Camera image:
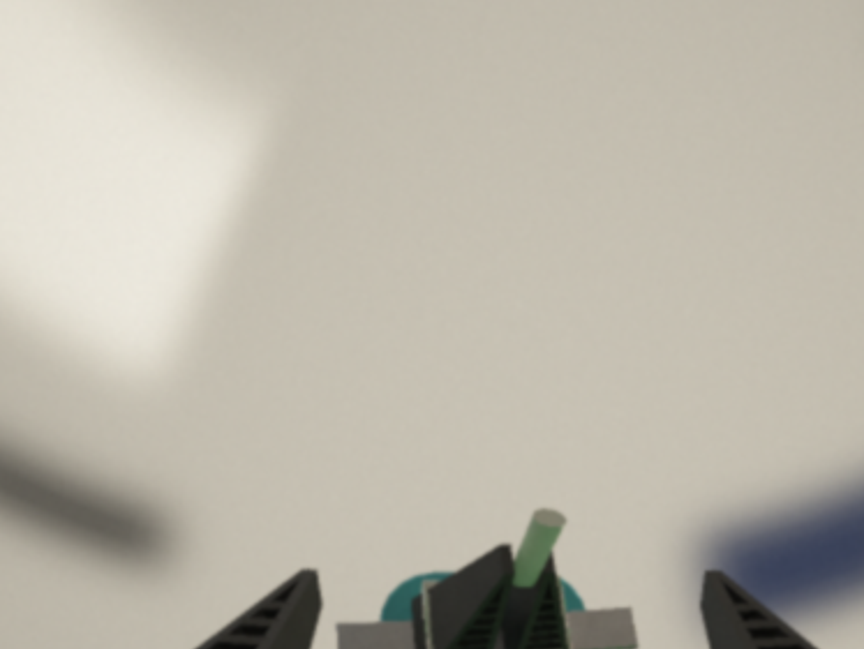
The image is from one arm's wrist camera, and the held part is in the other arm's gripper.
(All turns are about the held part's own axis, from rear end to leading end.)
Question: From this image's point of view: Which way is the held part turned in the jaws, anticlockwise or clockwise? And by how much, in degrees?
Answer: clockwise, 15 degrees
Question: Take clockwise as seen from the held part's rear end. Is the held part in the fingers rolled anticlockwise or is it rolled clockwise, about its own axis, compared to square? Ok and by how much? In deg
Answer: anticlockwise, 15 degrees
